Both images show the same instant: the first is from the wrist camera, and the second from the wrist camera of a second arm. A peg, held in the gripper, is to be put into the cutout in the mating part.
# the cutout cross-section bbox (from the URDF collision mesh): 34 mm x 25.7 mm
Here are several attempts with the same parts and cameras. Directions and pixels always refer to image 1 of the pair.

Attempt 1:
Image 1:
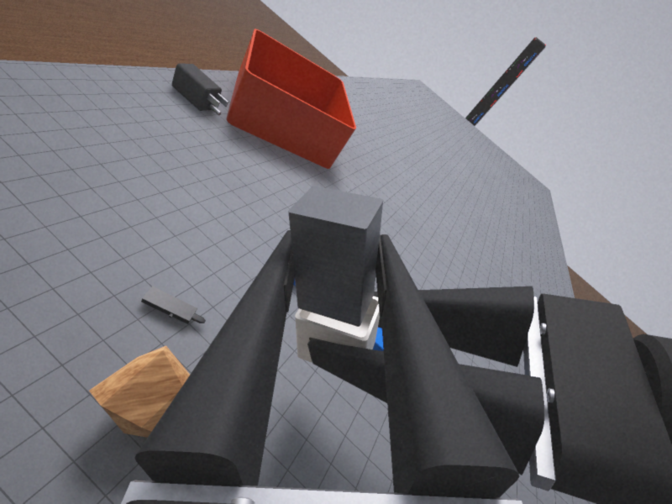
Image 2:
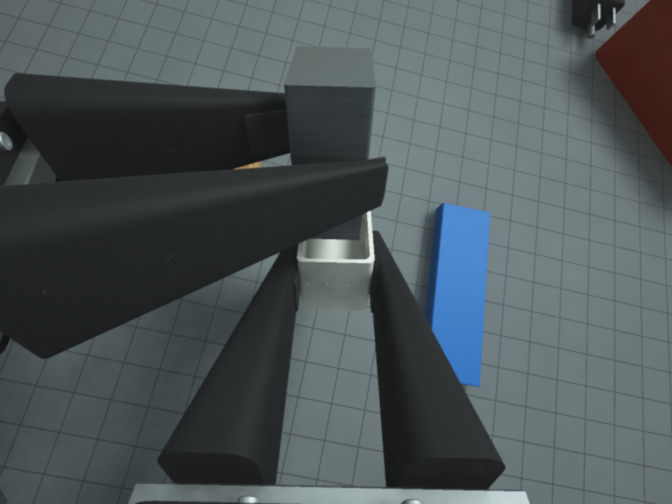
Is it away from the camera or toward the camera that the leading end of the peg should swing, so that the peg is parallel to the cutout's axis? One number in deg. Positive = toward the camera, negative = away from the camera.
-1

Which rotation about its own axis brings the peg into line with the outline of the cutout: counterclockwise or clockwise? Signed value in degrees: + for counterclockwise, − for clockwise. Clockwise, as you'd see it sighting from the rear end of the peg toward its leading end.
1

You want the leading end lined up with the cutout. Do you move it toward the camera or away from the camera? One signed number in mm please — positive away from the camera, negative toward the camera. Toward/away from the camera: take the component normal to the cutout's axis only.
1.8

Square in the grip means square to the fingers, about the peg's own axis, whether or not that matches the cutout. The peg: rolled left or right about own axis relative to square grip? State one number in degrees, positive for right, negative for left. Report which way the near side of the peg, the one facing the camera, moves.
-20

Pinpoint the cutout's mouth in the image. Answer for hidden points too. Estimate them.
(339, 308)

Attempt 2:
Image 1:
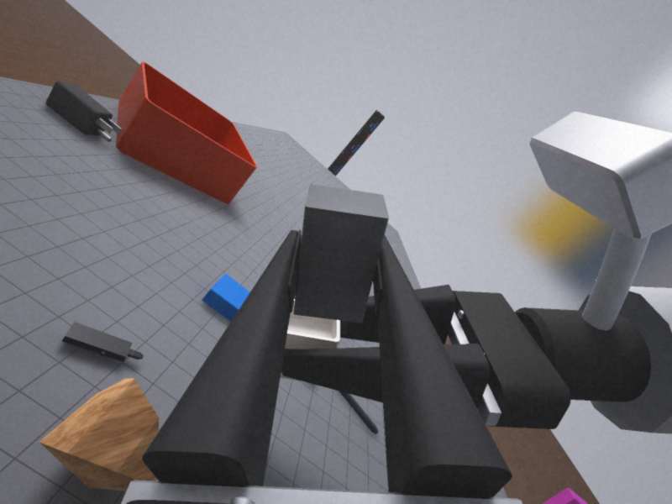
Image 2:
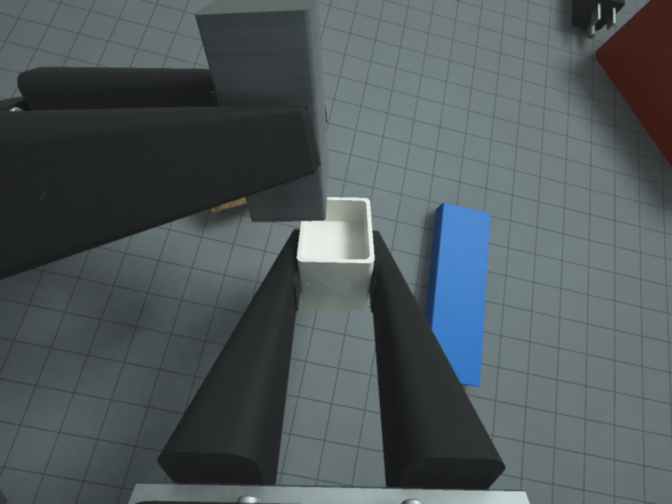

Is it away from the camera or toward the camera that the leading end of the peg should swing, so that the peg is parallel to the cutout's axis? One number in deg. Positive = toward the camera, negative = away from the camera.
4

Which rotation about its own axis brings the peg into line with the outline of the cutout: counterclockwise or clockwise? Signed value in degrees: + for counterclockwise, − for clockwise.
0

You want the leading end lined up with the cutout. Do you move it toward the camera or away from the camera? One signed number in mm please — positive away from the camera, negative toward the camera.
13.8

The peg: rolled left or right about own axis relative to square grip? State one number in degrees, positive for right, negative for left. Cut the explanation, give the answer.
0

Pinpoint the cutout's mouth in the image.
(306, 317)

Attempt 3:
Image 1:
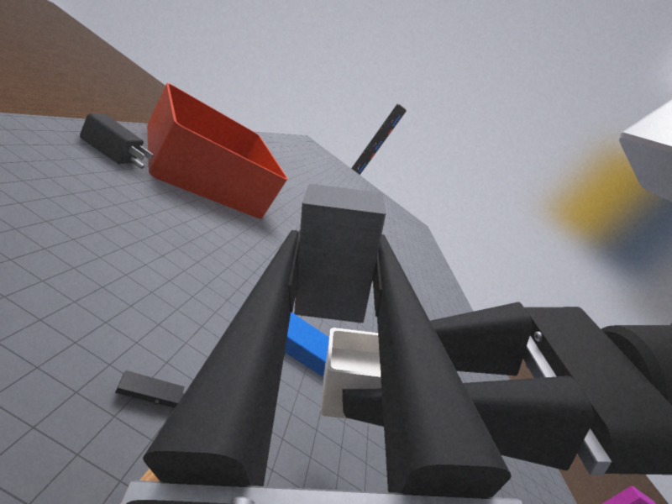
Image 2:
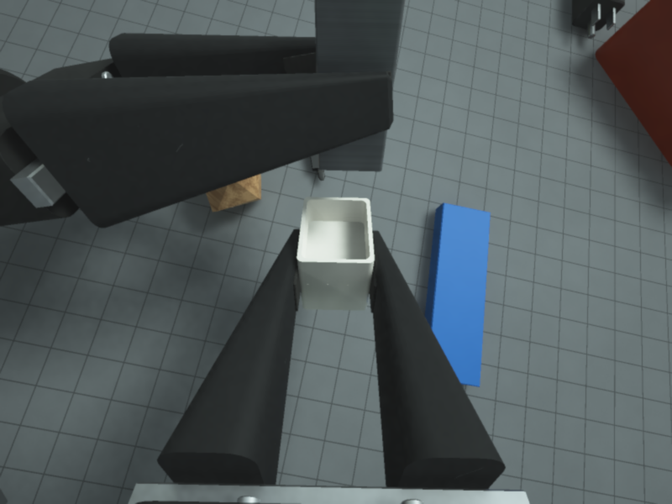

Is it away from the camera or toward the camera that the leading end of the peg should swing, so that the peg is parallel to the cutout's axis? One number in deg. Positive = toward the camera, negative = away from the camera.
0

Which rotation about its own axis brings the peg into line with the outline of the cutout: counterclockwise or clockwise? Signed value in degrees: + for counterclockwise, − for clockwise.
0

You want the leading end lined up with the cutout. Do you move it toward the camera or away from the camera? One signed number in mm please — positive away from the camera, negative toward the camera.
-2.5

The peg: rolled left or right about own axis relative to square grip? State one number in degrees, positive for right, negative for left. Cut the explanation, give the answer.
-1

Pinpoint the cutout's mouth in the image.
(366, 351)
